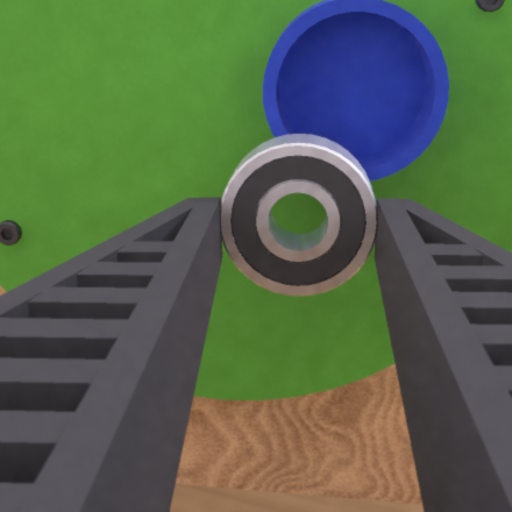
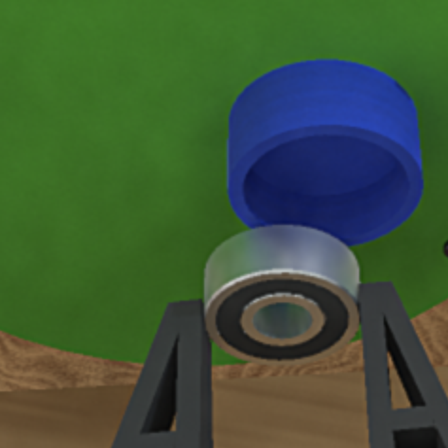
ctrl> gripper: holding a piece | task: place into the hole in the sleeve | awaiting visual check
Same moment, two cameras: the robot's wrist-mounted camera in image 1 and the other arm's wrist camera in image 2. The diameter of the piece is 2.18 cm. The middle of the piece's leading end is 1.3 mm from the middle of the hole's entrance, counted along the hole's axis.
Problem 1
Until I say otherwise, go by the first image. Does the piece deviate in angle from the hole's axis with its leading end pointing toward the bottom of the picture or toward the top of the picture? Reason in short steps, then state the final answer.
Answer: Leading end at (299, 206)
10 mm back along its center line: (297, 225)
If it were straight, that would be at (298, 229)
The difference has a component of 3.1 px toward the top of the picture
At about 7.08 px/mm, that's 3.1 / 7.08 = 0.4 mm
Its rear end leans asin(0.4 / 10) = 2° that way, so its leading end points toward the bottom of the picture
Final answer: down
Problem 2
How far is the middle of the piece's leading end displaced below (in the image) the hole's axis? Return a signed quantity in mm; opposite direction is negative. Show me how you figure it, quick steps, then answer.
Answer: Leading end at (299, 206), hole at (355, 93)
Gap along the axis ≈ 1.3 mm
Pushed straight in, it lands at (299, 204)
Its miss has a component of 111.9 px toward the bottom of the picture
Scale that way ≈ 6.74 px/mm
Offset = 111.9 / 6.74 = 16.6 mm
Final answer: 16.6
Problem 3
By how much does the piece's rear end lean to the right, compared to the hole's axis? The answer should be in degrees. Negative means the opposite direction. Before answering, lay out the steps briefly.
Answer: Leading end at (299, 206)
10 mm back along its center line: (297, 225)
If it were straight, that would be at (298, 229)
The difference has a component of 0.9 px to the left
At about 7.48 px/mm, that's 0.9 / 7.48 = 0.1 mm
Its rear end leans asin(0.1 / 10) = 1° that way, so its leading end points to the right
Final answer: -1
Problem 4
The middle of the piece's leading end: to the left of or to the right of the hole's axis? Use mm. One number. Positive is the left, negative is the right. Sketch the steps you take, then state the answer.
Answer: Leading end at (299, 206), hole at (355, 93)
Gap along the axis ≈ 1.3 mm
Pushed straight in, it lands at (299, 204)
Its miss has a component of 53.1 px to the left
Scale that way ≈ 6.91 px/mm
Offset = 53.1 / 6.91 = 7.7 mm
Final answer: 7.7
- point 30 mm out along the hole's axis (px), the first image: (373, 136)
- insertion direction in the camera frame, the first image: [0.05, -0.28, 0.96]
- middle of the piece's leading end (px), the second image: (282, 275)
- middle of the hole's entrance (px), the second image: (326, 189)
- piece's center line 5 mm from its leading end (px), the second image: (282, 302)
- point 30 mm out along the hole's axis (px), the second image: (334, 376)
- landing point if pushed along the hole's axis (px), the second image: (282, 267)
